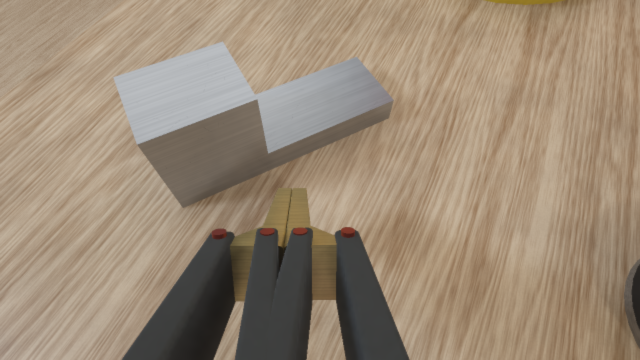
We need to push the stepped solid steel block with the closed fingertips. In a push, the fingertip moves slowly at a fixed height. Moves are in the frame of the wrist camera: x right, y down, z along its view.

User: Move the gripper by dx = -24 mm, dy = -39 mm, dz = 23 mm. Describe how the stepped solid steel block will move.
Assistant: It slides along with almost no turn.

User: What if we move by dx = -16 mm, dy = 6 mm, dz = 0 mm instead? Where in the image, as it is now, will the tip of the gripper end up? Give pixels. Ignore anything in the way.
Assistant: [256, 221]

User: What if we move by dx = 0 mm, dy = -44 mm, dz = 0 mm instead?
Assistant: [292, 112]

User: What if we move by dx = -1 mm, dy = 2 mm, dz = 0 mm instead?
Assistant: [290, 214]

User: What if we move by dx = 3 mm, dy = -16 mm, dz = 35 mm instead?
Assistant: [302, 175]

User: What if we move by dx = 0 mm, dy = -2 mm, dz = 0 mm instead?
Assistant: [292, 205]

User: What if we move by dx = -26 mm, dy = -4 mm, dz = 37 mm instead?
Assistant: [251, 196]

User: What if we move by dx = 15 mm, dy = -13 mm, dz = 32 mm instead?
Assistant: [325, 180]

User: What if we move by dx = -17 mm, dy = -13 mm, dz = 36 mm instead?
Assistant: [267, 180]
